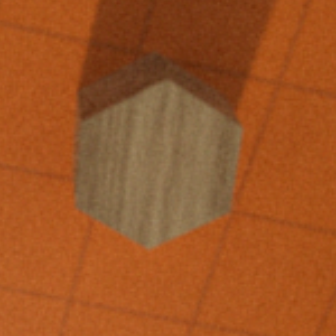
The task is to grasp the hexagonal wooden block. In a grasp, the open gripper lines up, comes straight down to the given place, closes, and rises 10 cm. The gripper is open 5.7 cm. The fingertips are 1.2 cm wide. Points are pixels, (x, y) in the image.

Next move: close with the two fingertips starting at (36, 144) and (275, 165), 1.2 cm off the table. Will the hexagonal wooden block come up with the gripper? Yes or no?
Yes
